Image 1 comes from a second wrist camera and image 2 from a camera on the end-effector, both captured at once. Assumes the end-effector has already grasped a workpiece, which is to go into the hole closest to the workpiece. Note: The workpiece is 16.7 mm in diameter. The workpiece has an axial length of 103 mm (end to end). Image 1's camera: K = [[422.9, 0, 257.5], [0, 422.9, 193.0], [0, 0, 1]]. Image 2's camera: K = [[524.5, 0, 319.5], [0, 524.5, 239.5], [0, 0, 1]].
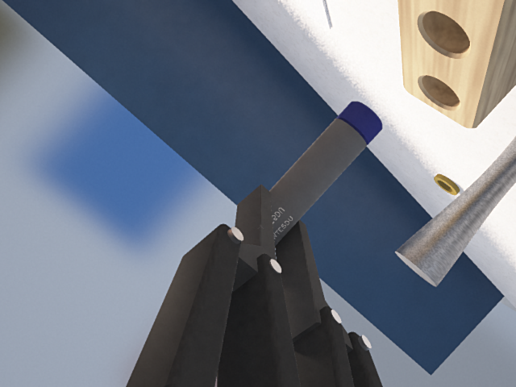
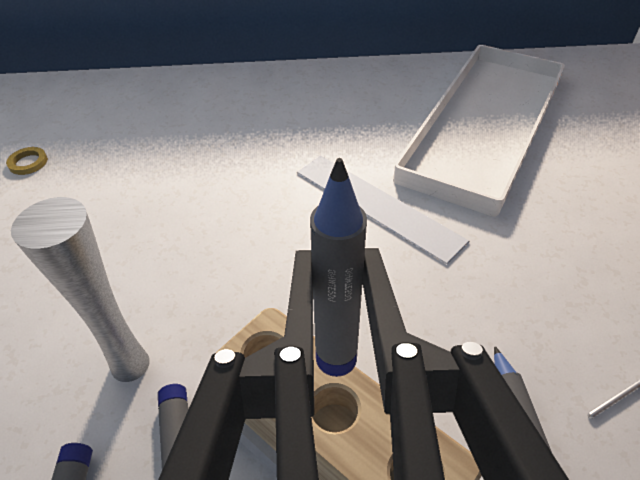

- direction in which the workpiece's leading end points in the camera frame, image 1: [0.68, -0.74, -0.01]
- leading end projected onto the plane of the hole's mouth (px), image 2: (335, 405)
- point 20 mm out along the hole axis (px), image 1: (408, 72)
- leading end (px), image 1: (367, 114)
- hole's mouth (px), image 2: (334, 407)
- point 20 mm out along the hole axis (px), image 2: (334, 387)
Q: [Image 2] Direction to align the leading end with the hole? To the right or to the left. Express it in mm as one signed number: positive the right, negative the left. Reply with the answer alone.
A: -1
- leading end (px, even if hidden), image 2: (336, 359)
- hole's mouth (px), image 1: (443, 35)
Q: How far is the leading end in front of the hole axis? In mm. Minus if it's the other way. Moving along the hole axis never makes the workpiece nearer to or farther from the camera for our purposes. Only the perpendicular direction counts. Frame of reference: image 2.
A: -1
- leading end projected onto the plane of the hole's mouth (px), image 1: (440, 34)
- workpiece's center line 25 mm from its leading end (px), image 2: (336, 324)
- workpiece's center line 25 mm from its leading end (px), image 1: (325, 159)
